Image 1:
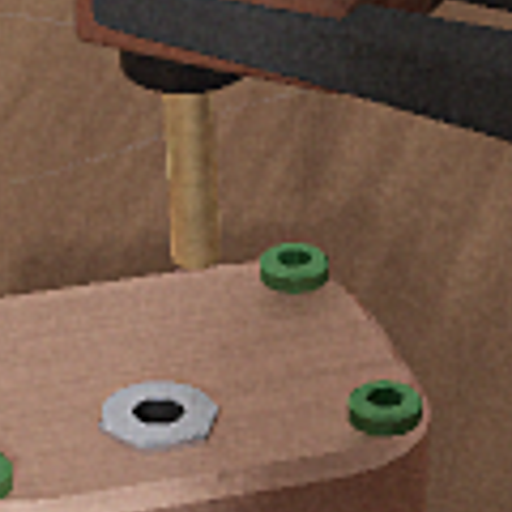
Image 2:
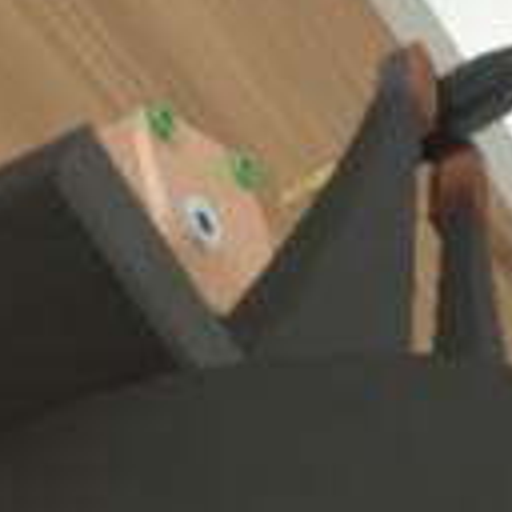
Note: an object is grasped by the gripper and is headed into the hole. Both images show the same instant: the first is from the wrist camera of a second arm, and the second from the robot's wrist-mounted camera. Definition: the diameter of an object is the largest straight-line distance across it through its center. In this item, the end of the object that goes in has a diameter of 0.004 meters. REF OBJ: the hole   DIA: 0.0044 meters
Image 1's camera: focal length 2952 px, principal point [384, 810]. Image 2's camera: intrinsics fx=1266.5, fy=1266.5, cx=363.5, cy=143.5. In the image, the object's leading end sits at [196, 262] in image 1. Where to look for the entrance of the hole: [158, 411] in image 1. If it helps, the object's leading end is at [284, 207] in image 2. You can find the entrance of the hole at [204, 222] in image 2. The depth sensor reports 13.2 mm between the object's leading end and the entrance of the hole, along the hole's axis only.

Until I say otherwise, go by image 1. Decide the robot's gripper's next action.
Tilt the object's tail end 3 degrees to the far side, pivoting on its tip. Shift the object 3 mm left and 2 mm to the near side. Then guide it straight in.
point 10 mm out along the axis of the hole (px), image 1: [155, 307]
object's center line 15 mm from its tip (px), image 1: [188, 96]
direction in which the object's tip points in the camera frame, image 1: [0.00, 0.74, 0.67]
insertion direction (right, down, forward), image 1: [-0.02, 0.77, 0.63]
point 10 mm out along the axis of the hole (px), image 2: [258, 194]
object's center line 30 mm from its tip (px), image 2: [452, 109]
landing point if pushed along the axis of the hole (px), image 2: [212, 244]
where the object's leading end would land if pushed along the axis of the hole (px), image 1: [199, 401]
